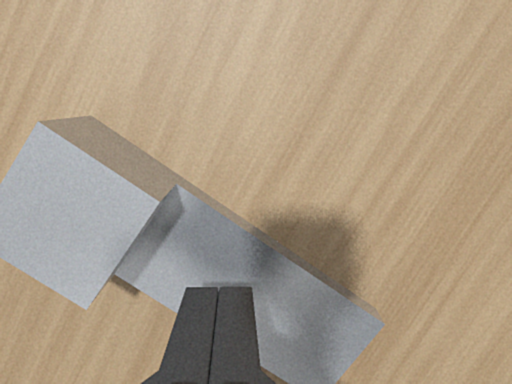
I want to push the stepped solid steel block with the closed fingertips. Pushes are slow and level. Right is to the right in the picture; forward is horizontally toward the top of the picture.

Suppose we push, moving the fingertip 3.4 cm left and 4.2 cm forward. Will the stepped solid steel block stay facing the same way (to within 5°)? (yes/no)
no
